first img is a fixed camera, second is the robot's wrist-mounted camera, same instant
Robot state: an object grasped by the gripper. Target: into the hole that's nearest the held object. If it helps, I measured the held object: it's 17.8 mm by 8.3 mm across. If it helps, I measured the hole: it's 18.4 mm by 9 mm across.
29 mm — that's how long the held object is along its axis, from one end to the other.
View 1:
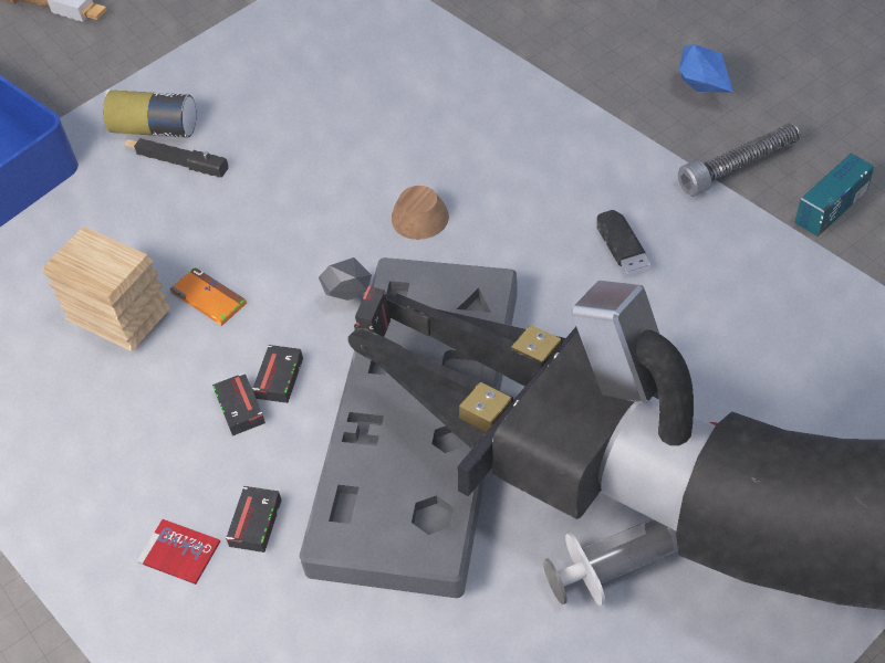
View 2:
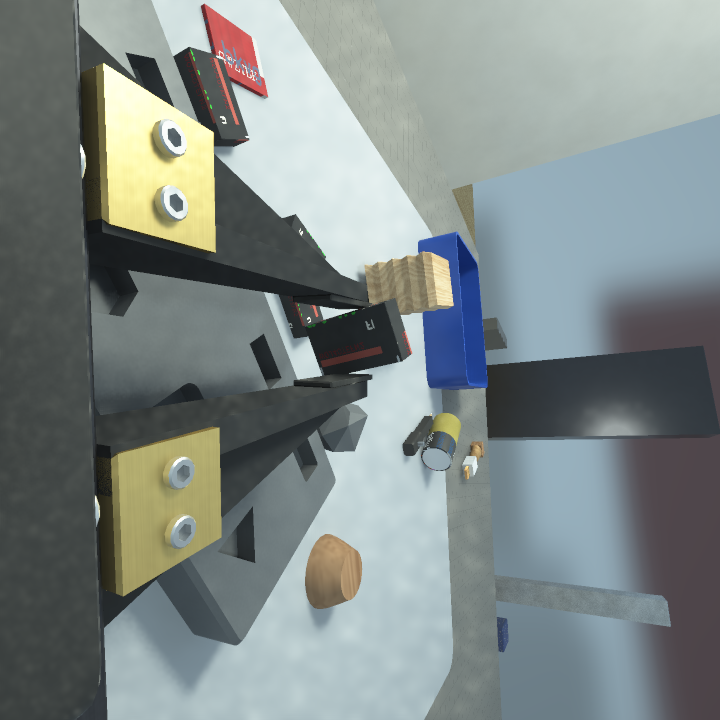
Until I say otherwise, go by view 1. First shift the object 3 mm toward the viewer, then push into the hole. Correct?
Not yet. That move goes the wrong way. Tilt the object's rear end 7.3 degrees away from the viewer, pivoting on its tip. Twist it 10.2 degrees anticlockwise, as seen from its rear end. Shift the object 3 mm away from the viewer. Then slide it straight in.

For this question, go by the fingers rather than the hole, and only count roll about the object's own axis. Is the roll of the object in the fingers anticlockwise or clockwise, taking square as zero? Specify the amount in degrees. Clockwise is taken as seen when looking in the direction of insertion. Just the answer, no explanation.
14.9 degrees anticlockwise

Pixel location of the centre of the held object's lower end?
(376, 334)

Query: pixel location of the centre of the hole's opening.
(380, 359)

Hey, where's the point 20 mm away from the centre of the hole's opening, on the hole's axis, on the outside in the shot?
(376, 335)

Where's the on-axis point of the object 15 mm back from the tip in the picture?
(373, 318)

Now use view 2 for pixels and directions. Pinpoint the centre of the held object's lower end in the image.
(320, 349)

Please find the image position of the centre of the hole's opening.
(266, 361)

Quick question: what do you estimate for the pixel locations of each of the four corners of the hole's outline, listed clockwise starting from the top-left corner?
(249, 343), (263, 333), (281, 378), (268, 390)

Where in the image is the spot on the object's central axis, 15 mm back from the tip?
(358, 339)

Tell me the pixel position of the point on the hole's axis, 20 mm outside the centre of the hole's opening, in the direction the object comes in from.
(313, 356)

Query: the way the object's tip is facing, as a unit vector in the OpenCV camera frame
[-0.85, 0.19, 0.50]

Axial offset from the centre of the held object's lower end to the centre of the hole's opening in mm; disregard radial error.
25 mm

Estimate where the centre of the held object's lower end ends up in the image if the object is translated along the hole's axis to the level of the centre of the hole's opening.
(262, 357)

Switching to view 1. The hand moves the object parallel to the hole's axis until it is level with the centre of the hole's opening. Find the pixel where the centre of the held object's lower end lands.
(381, 363)

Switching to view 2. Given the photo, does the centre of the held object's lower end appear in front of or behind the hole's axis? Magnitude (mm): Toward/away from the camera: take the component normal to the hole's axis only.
2 mm in front

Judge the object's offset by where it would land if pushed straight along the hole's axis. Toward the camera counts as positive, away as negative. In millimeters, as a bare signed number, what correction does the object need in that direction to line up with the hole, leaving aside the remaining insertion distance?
-2
